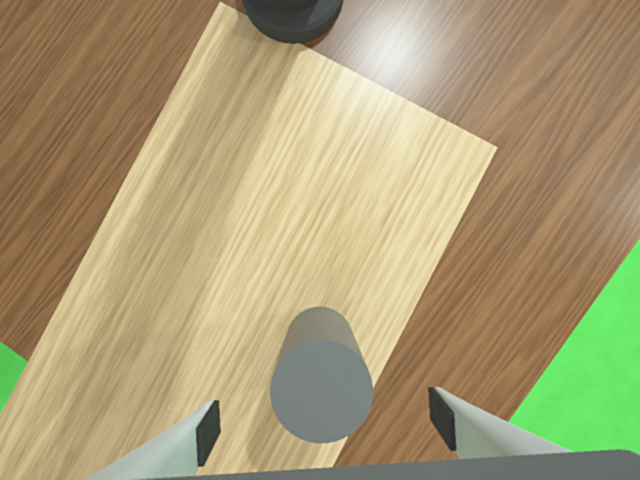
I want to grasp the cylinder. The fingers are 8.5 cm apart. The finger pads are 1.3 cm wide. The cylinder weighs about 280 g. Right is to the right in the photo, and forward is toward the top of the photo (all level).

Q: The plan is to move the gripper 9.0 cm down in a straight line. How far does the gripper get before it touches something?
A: All the way
